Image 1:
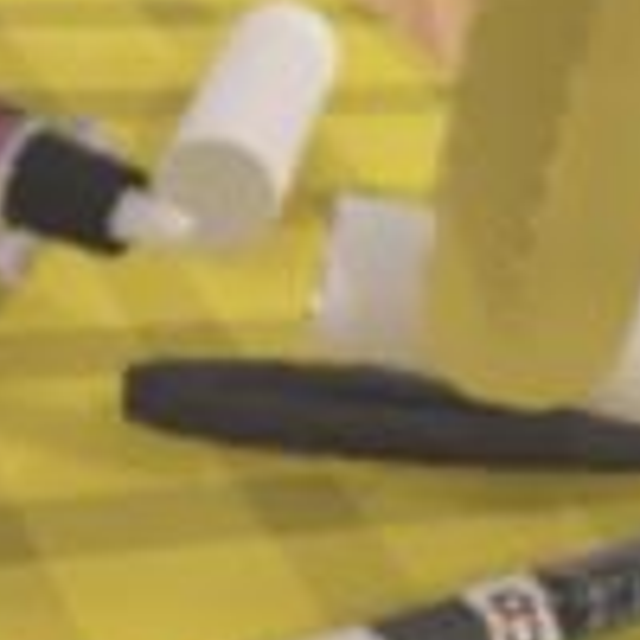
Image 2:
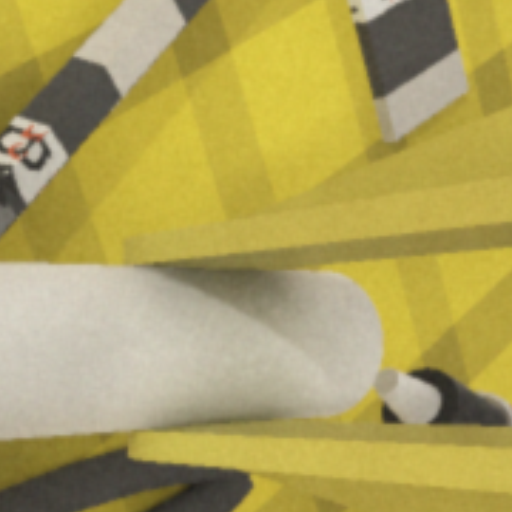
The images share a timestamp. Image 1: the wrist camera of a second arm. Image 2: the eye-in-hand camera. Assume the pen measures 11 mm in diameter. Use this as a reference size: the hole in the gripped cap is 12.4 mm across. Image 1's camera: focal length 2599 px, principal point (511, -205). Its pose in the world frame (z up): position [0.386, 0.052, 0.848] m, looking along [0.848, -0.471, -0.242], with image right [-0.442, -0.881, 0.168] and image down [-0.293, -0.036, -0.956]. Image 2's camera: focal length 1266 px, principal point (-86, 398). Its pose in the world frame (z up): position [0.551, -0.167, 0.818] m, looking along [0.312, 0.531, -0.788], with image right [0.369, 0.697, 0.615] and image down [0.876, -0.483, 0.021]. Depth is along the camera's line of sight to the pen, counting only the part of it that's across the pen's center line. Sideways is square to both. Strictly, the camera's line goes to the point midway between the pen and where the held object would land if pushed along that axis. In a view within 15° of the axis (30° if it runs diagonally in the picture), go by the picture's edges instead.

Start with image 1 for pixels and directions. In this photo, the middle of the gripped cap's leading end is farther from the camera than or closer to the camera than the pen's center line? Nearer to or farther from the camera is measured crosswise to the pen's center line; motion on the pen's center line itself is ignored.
Farther
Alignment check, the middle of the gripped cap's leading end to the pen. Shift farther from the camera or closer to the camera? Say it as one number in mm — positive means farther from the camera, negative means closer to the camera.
-1
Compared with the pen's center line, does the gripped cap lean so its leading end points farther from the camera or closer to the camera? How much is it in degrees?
23° closer
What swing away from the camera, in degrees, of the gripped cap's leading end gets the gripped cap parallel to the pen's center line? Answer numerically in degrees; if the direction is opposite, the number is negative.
23
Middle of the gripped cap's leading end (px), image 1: (322, 269)
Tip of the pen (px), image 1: (191, 236)
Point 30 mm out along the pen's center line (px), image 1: (449, 329)
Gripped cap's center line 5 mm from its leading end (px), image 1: (369, 280)
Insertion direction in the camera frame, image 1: [-0.90, -0.25, 0.35]
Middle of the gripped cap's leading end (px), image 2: (321, 344)
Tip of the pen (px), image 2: (385, 380)
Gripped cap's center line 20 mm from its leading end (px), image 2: (194, 346)
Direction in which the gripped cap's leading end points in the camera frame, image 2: [0.83, -0.04, 0.56]
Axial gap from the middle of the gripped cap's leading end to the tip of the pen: 15 mm
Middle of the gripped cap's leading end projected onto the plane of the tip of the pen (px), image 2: (389, 392)
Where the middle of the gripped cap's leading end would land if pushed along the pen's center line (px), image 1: (199, 225)
